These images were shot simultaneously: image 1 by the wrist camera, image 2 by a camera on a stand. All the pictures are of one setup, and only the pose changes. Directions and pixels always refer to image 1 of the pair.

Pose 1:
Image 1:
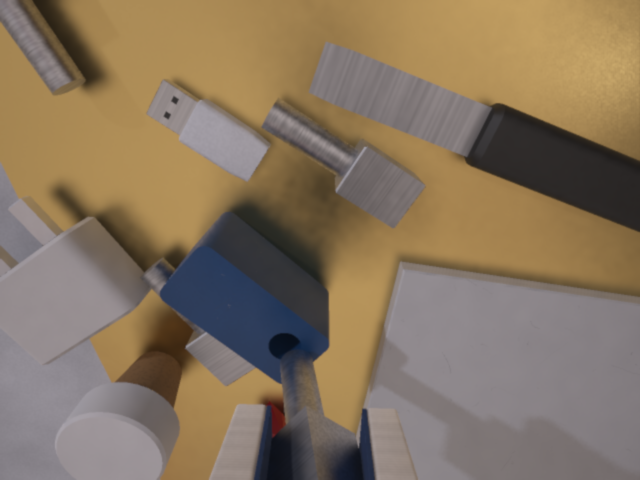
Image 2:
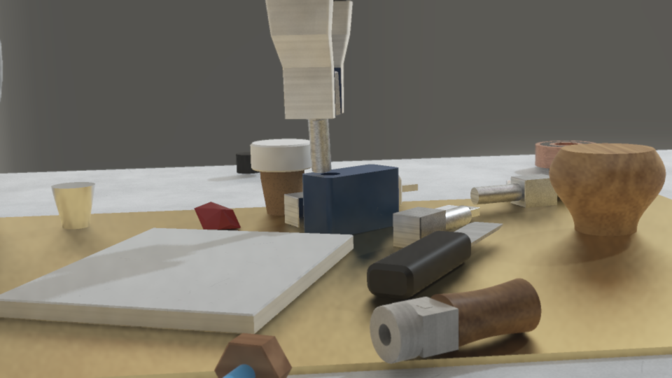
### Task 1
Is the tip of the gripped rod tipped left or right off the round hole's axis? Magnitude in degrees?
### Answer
10° left

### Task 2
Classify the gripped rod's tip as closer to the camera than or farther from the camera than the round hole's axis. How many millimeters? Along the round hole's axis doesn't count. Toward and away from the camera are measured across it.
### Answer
3.5 mm farther
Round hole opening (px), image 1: [285, 346]
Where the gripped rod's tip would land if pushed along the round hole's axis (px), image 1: [296, 357]

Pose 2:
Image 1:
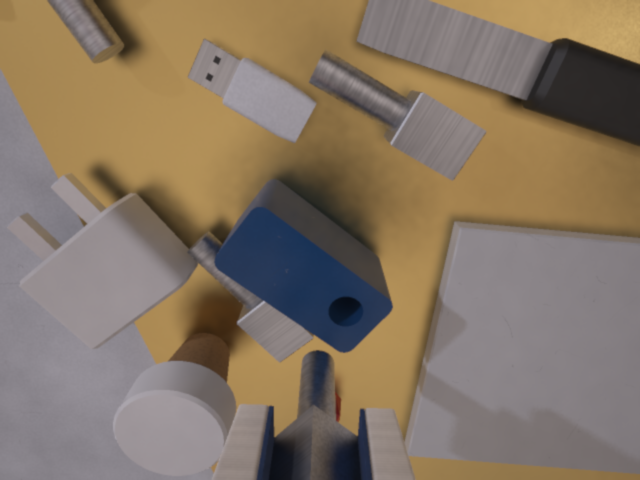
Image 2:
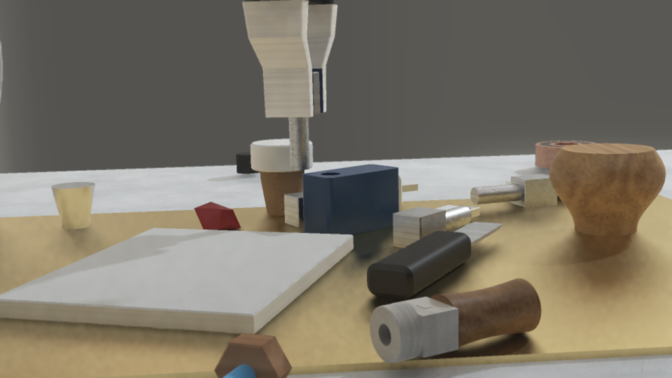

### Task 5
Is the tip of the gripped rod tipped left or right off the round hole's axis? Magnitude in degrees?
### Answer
0°

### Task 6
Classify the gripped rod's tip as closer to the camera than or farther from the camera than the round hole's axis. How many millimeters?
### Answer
17.5 mm farther
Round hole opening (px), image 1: [345, 311]
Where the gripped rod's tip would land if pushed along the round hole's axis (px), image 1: [318, 360]

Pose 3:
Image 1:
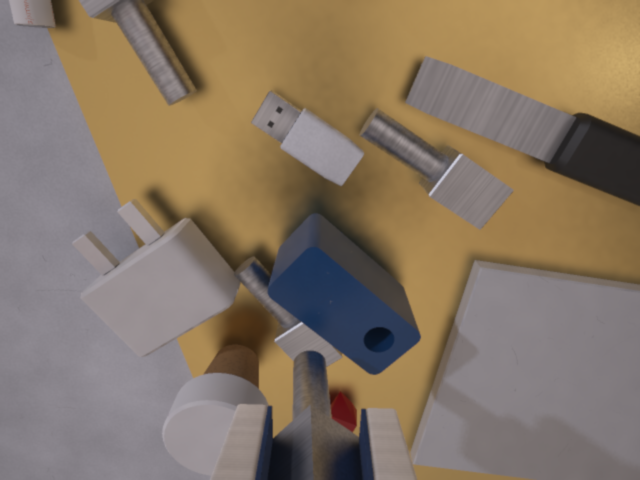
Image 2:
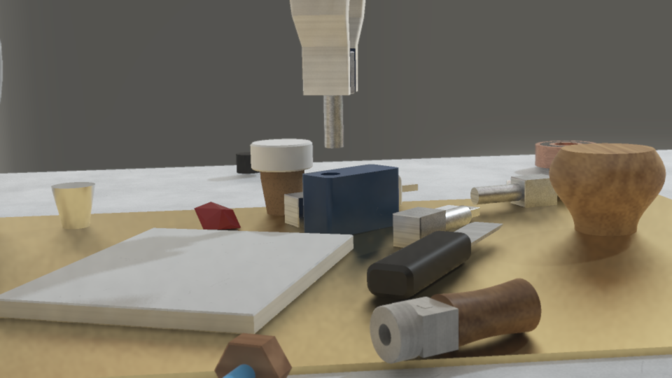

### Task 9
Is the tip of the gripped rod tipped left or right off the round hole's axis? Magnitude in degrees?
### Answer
4° left
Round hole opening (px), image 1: [378, 339]
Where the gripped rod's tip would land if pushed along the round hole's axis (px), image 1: [311, 340]

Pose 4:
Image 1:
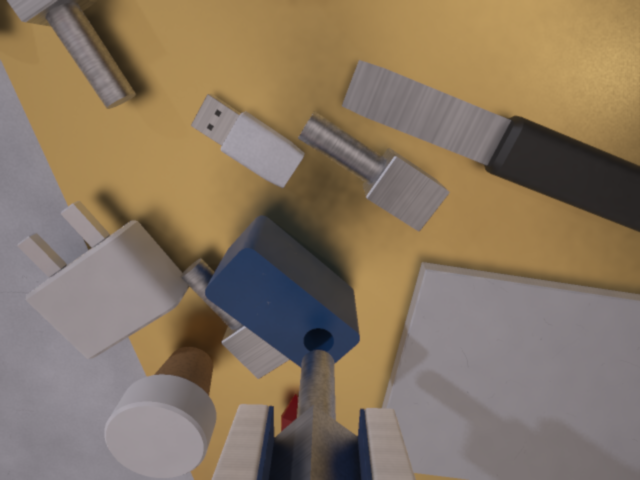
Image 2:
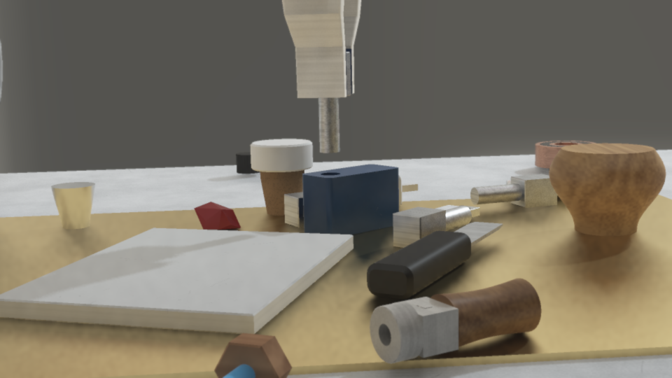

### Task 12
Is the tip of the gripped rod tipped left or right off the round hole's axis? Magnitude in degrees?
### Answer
0°

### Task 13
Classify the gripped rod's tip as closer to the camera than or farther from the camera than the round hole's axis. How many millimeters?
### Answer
0.0 mm
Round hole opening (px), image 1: [318, 341]
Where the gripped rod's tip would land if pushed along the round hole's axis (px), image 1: [318, 341]

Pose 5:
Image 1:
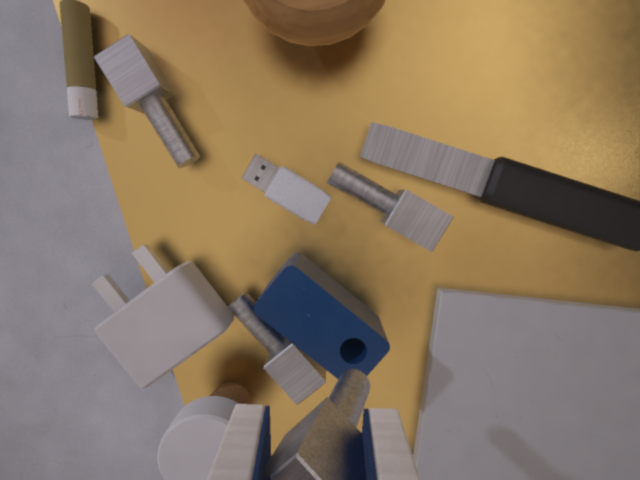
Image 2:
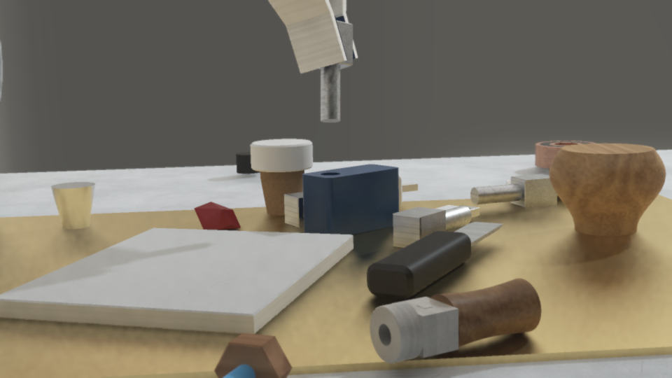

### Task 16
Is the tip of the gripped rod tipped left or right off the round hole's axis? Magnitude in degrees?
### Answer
16° right

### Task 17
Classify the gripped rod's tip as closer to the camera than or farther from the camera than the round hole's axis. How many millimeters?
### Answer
0.6 mm closer
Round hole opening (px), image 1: [353, 351]
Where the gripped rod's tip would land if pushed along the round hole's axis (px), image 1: [349, 349]
